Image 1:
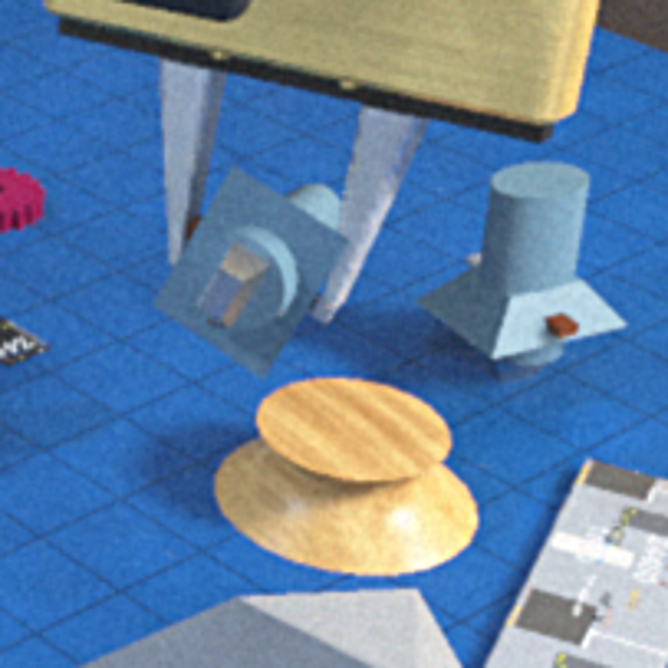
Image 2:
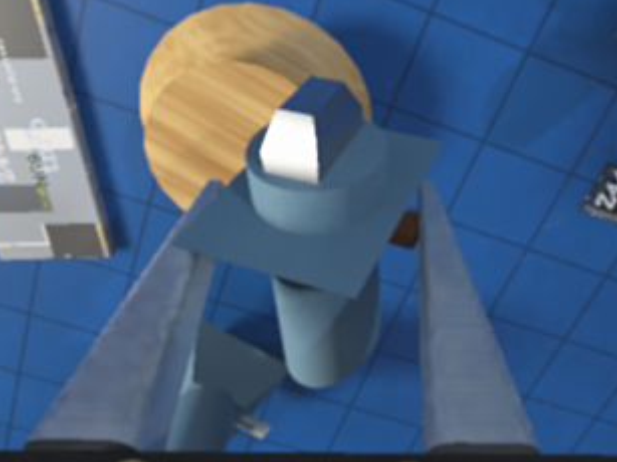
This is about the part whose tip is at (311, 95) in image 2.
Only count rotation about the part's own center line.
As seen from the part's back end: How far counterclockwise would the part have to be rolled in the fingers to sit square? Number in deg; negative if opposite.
-20
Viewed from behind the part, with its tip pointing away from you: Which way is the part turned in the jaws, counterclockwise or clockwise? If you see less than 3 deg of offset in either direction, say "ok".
Counterclockwise
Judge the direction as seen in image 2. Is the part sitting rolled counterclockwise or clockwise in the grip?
Clockwise
